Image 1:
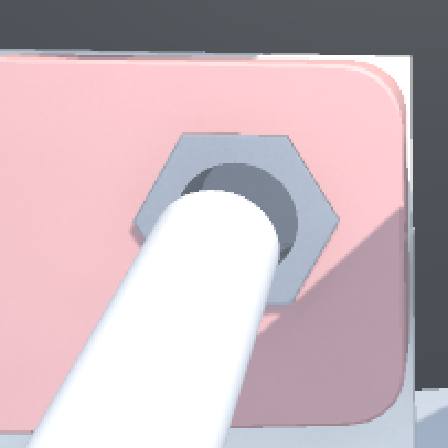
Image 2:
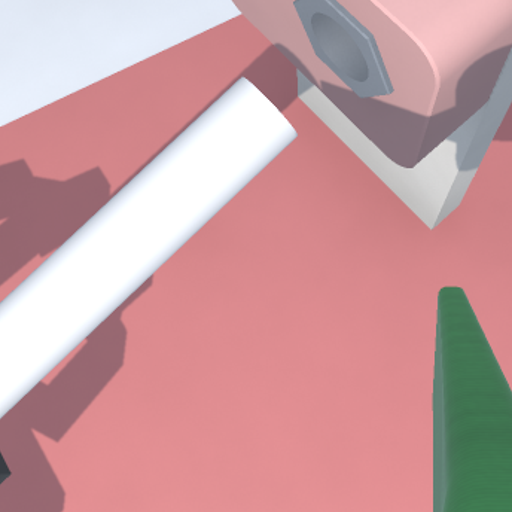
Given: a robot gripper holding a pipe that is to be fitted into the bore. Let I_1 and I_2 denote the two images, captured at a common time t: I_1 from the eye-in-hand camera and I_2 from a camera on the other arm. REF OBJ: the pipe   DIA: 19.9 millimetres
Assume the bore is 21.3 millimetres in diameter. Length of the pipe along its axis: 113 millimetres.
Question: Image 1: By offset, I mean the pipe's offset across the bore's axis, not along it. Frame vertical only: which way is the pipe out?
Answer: Toward the bottom
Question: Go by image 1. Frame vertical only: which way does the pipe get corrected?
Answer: Toward the top
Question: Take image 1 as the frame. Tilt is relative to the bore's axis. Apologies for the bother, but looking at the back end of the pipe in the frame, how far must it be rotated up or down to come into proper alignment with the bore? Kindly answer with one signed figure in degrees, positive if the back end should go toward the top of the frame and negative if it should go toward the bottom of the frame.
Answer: +11°
